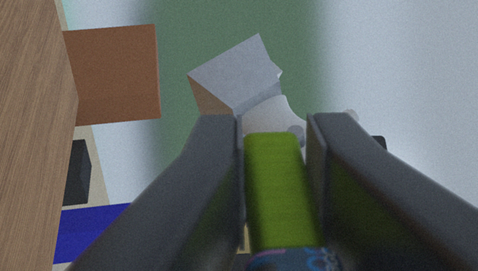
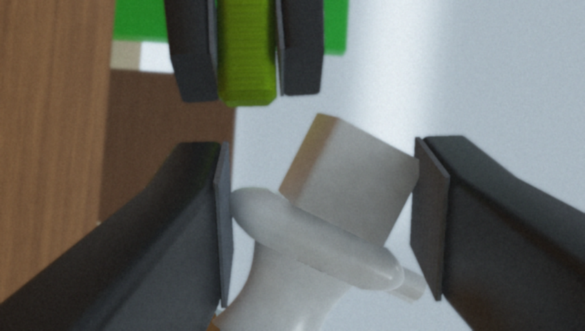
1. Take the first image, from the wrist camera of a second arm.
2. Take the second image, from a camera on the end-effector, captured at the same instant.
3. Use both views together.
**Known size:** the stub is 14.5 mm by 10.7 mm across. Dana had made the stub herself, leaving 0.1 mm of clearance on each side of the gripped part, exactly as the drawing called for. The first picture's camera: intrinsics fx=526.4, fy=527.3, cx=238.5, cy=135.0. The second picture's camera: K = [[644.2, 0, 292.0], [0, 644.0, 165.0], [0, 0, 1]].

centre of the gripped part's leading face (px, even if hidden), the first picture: (340, 197)
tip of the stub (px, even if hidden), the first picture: (268, 145)
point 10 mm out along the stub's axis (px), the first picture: (264, 124)
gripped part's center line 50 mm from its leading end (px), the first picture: (253, 105)
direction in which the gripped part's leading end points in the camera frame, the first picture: [0.52, 0.61, -0.60]
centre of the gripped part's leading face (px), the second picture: (370, 136)
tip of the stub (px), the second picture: (248, 103)
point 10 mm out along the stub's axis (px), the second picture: (248, 143)
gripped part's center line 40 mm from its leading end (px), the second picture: (277, 317)
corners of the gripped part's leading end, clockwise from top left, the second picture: (316, 111), (338, 116), (428, 164), (396, 153)
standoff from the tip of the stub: 15.1 mm
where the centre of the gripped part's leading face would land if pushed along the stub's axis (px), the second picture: (366, 62)
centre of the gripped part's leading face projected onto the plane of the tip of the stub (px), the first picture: (351, 231)

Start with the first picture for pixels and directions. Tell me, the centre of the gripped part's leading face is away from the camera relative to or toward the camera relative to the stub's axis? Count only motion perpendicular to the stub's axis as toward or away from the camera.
away

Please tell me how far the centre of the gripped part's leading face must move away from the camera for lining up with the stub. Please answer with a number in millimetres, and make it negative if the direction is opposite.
-37.1

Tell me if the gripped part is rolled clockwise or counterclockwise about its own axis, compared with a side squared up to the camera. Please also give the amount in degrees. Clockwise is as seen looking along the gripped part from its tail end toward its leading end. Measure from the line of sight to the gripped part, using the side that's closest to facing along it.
counterclockwise, 20°

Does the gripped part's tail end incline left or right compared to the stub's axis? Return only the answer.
left

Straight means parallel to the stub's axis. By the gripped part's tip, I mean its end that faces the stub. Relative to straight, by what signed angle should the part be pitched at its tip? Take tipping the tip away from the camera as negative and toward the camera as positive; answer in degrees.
+19°

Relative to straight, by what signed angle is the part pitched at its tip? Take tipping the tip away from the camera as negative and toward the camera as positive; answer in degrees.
-19°

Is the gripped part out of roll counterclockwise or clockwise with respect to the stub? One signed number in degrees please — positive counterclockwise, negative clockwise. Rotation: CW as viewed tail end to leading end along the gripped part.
-15

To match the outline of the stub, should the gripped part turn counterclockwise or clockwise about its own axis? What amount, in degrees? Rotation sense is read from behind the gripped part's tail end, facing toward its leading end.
counterclockwise, 15°

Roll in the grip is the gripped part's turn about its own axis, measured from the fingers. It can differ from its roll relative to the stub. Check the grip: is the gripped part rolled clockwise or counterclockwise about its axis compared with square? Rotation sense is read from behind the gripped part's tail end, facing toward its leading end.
clockwise
